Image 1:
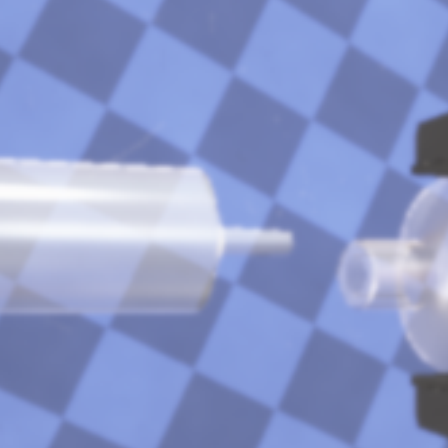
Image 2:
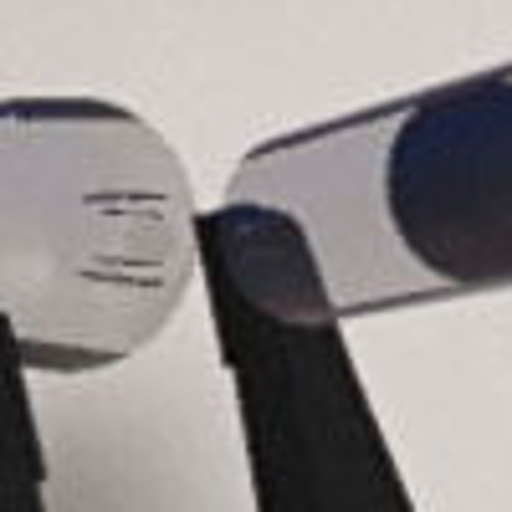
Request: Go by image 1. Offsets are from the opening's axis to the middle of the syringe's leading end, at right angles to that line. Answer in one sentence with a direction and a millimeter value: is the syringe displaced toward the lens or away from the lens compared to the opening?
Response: It is displaced 1.2 mm toward the lens.
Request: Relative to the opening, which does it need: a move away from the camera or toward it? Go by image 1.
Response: away
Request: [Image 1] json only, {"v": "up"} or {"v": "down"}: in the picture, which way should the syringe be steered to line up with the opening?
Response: {"v": "down"}
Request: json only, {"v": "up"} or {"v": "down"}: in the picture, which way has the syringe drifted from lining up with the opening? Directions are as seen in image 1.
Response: {"v": "up"}
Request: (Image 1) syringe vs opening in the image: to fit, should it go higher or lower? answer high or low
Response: low
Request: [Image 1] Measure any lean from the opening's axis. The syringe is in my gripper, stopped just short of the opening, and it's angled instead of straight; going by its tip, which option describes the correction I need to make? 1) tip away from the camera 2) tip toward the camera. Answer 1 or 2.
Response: 1
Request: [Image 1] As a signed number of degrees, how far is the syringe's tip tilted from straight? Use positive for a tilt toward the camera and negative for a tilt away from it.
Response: +8.7°
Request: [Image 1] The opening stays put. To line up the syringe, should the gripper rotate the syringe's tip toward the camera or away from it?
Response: Rotate the tip 8.7° away from the camera.
